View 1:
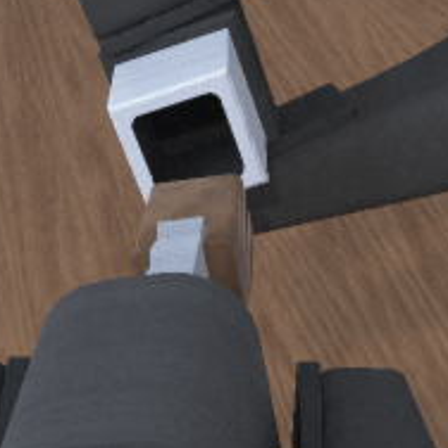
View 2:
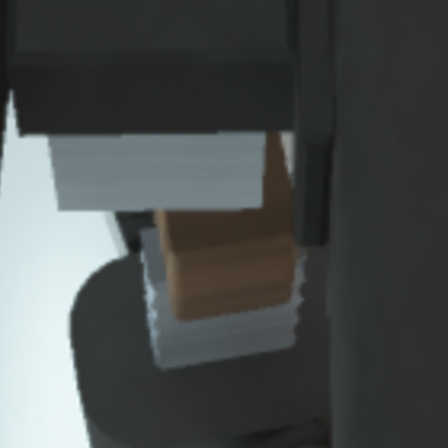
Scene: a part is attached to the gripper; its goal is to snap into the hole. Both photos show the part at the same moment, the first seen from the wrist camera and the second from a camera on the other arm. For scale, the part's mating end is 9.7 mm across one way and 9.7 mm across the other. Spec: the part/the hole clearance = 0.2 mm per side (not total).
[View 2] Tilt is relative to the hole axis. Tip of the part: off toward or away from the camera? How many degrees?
Toward, 4°
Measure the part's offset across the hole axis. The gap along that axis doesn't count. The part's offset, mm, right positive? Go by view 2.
4.5 mm
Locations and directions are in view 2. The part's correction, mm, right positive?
-4.5 mm
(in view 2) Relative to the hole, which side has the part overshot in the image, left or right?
Right
